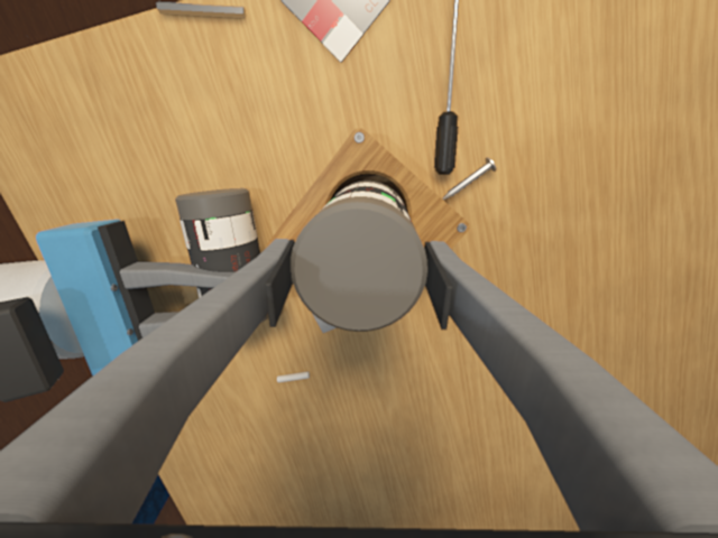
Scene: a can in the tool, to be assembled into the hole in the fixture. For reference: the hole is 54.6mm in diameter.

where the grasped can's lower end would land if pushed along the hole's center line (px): (367, 218)
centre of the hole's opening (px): (367, 215)
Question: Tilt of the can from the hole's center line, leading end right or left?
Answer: right
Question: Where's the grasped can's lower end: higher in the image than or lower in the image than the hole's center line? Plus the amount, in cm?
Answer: 0.2 cm lower
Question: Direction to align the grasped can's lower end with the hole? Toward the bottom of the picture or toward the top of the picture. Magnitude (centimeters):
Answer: 0.2 cm up
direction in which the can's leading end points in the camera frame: [0.06, -0.32, 0.95]
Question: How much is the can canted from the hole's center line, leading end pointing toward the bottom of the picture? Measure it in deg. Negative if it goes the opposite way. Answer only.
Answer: -0.2
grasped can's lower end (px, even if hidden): (367, 220)
